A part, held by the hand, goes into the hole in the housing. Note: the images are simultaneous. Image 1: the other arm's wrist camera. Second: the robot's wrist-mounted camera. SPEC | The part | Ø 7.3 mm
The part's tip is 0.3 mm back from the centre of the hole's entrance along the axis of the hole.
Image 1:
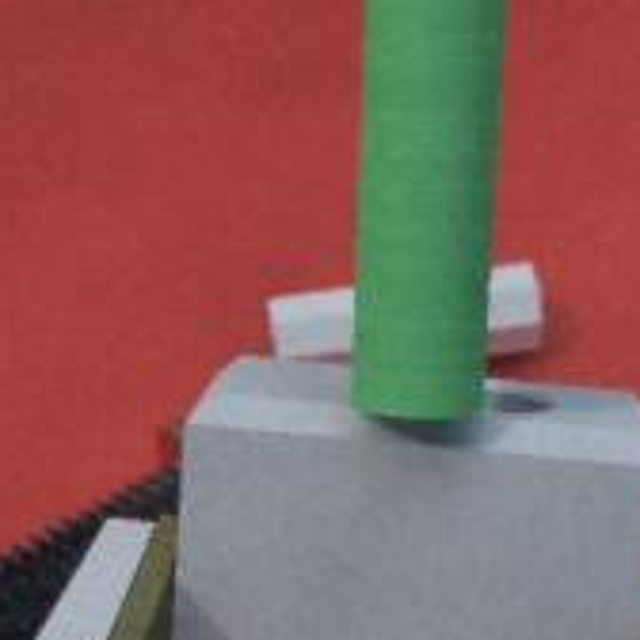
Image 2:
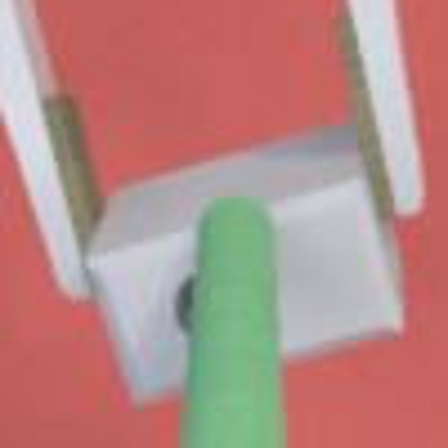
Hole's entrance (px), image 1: x=489, y=397
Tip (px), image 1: x=416, y=406
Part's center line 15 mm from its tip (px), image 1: x=430, y=128
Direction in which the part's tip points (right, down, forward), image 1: [-0.04, 0.97, 0.25]
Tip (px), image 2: x=236, y=234
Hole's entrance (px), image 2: x=213, y=309
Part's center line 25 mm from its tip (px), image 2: x=234, y=319
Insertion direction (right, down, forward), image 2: [0.07, -0.48, 0.87]
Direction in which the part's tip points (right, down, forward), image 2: [0.01, -0.49, 0.87]
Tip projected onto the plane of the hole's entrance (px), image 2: x=236, y=233
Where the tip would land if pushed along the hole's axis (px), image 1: x=416, y=412
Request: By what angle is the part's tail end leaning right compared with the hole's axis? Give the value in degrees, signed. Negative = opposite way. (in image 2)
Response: 3
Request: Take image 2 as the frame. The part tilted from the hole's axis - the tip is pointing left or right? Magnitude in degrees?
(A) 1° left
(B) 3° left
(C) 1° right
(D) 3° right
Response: B
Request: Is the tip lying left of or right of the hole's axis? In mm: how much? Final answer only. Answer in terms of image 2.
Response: Right, 1 mm
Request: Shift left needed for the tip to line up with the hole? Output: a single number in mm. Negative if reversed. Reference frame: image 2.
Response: 1
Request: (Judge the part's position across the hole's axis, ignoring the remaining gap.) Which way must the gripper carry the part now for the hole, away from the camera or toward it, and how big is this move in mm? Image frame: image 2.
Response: Away from the camera, 8 mm.
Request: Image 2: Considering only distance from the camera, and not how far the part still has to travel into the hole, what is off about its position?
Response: It is too close to the camera
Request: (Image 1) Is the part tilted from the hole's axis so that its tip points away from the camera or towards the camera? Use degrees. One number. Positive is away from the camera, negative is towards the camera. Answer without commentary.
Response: -1
